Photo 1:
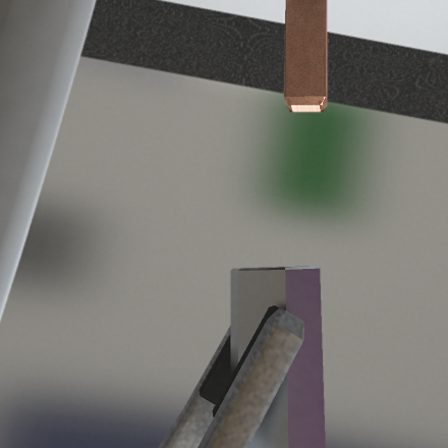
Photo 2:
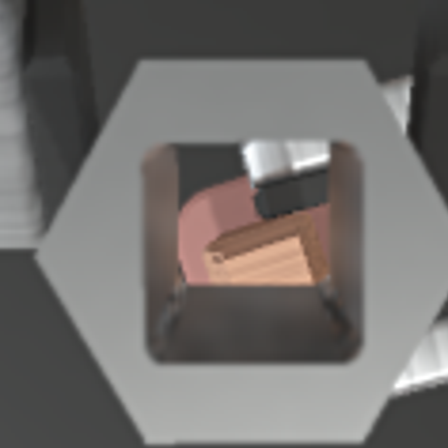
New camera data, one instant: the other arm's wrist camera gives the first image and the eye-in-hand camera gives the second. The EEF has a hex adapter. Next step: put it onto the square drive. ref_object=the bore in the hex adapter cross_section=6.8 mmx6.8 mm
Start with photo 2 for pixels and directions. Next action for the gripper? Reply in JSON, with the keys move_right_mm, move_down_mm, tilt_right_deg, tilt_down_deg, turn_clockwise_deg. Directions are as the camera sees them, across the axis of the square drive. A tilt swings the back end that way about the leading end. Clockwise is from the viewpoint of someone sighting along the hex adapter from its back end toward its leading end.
{"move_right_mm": 1.1, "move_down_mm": 4.1, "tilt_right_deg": 0, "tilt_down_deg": -2, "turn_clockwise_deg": -18}
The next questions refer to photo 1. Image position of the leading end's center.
[274, 267]
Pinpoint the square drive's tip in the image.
[305, 108]
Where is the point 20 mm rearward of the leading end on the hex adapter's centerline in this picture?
[276, 420]
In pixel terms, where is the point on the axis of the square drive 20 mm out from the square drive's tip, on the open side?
[304, 243]
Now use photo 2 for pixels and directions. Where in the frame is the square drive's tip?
[273, 285]
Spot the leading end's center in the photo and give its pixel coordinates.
[253, 208]
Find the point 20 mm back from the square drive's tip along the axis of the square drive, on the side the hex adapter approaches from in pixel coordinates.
[276, 298]
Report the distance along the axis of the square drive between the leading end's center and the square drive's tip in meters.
0.0233 m
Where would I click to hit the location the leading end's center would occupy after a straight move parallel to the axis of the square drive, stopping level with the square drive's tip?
[253, 208]
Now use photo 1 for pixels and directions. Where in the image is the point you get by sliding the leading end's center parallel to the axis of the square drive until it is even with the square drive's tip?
[277, 108]
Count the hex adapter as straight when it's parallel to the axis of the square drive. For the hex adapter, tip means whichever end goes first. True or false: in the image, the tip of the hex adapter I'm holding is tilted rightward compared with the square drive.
False
